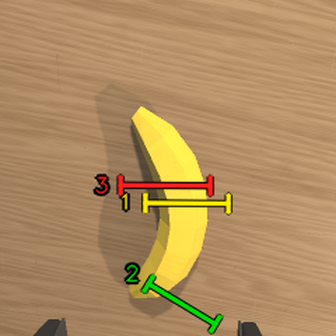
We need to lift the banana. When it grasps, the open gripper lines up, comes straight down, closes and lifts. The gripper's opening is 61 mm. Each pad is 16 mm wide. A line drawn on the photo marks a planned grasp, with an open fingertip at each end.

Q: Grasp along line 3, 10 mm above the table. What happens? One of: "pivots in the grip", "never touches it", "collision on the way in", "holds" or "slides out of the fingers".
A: holds
